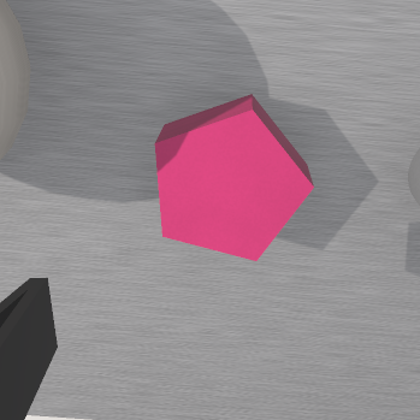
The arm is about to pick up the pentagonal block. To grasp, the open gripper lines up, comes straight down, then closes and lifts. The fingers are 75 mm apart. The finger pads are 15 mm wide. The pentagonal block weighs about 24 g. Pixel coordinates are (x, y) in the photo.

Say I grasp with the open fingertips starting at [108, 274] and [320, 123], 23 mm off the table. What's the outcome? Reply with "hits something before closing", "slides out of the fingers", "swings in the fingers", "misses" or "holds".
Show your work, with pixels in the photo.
Way in: clear.
Between the pads: nothing. They close 4 mm short of it.
Answer: misses
